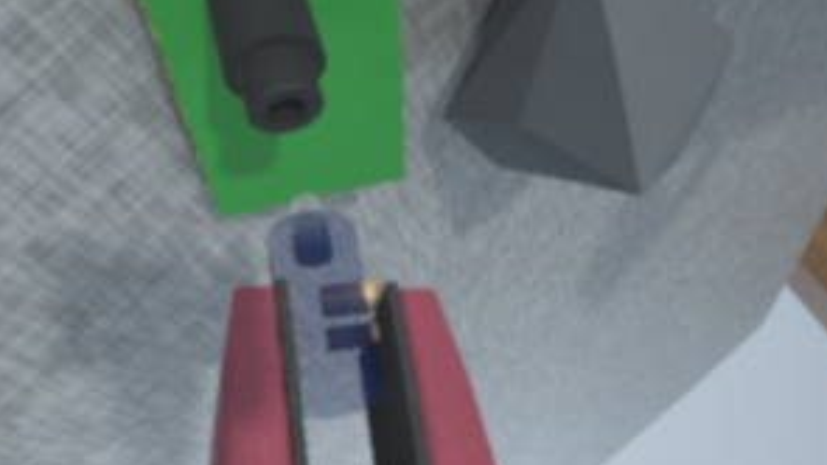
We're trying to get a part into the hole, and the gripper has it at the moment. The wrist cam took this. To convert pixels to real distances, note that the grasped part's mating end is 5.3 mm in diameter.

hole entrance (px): (286, 111)
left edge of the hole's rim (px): (265, 116)
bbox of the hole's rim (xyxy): [265, 98, 307, 124]
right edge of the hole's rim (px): (307, 106)
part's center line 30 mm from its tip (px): (332, 386)
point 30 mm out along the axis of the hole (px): (333, 302)
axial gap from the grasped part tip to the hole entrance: 1.10 cm
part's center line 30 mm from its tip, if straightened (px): (350, 401)
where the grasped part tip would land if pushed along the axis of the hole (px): (289, 137)
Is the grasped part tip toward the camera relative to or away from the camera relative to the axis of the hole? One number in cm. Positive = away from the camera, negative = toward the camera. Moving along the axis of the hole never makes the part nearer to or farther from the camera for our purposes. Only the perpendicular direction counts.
0.65
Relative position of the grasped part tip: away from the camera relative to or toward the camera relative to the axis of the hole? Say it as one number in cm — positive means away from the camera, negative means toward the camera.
0.65
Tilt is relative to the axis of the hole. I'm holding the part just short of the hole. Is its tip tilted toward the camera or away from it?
Away from the camera.
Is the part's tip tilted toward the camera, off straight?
No.
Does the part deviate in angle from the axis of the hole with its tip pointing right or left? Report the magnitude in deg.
right, 4 degrees
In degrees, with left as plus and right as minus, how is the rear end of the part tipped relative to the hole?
+4°
